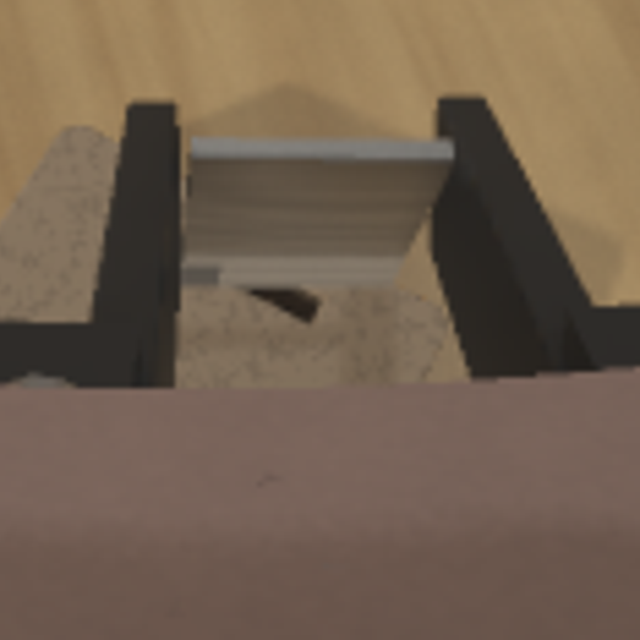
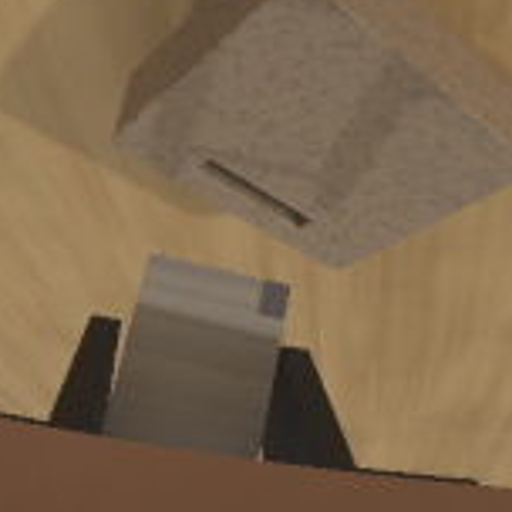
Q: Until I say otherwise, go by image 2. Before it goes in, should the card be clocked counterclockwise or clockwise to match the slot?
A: clockwise

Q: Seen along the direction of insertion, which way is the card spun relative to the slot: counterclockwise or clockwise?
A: It's spun counterclockwise.

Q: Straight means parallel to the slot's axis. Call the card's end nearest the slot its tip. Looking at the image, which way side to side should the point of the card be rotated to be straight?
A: Left

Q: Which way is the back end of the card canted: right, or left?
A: It's canted left.

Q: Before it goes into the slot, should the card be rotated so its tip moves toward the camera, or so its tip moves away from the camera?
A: It should be rotated so its tip moves away from the camera.

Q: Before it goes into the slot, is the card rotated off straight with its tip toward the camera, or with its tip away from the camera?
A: It's rotated with its tip toward the camera.

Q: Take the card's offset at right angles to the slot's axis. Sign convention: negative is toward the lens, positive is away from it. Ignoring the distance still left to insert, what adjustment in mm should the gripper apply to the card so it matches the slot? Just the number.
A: 8.4

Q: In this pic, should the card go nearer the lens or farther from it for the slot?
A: Farther

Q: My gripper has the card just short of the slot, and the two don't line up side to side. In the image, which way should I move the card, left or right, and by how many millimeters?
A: Right, 4.6 mm

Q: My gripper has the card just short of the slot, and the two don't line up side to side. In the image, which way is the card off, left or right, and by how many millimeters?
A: Left, 4.6 mm
